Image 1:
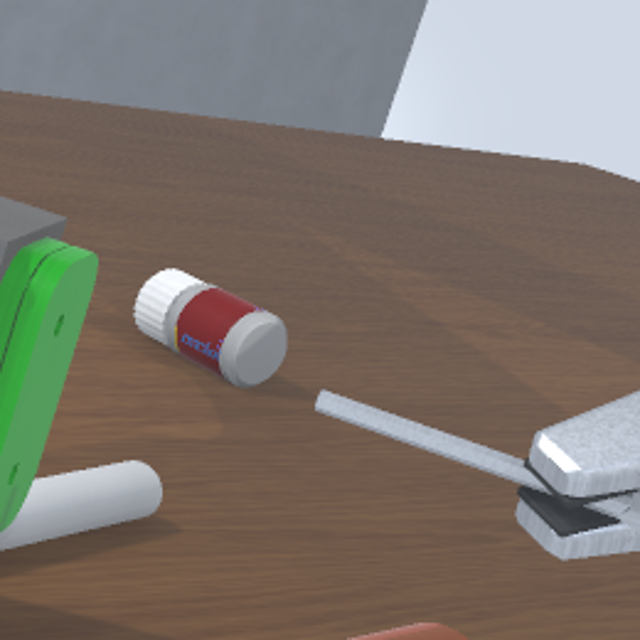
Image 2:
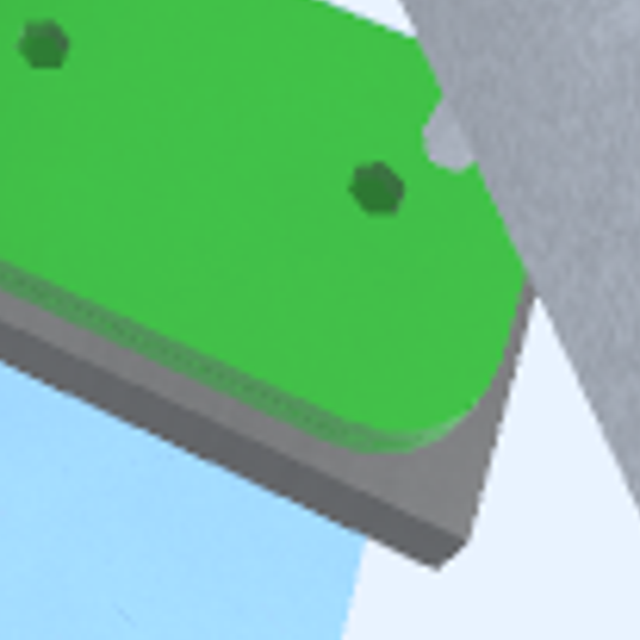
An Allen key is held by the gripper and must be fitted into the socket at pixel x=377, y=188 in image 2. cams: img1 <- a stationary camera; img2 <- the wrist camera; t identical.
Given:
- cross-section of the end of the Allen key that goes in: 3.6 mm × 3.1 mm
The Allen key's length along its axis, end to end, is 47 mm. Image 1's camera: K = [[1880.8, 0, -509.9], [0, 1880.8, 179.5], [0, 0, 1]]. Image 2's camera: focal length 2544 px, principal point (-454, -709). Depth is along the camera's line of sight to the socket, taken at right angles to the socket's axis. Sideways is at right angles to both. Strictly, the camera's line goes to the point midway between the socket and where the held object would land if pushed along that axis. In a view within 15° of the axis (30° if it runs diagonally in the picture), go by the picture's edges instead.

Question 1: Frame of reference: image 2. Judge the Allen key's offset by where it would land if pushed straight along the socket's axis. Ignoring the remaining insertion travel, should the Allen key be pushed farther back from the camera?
Yes.
